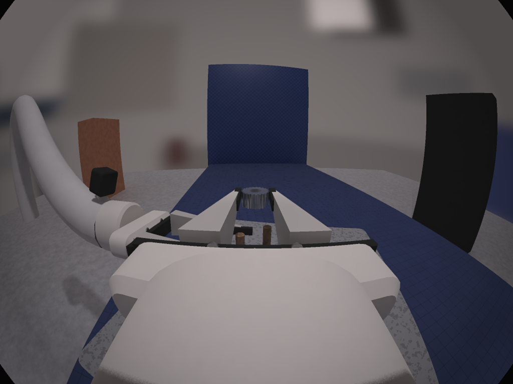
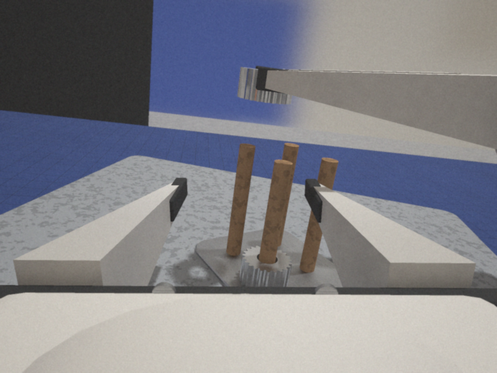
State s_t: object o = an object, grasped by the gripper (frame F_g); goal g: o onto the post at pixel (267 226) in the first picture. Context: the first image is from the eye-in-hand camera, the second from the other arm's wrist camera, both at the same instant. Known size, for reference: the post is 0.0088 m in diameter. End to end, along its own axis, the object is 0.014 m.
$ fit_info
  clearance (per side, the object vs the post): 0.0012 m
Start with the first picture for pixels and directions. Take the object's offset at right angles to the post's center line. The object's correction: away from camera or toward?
Away from the camera.

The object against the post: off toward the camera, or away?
toward the camera

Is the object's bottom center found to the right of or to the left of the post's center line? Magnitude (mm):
Left, 12 mm

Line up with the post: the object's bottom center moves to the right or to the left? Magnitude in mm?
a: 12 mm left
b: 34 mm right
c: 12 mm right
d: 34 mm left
c
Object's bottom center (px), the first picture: (255, 204)
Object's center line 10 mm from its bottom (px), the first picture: (255, 194)
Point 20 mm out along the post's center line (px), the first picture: (267, 208)
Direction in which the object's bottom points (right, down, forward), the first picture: [-0.01, 0.96, 0.29]
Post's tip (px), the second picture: (247, 145)
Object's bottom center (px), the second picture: (264, 99)
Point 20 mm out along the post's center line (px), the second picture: (252, 108)
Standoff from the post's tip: 26 mm
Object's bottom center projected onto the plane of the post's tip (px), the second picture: (256, 151)
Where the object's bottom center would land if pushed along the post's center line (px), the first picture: (255, 228)
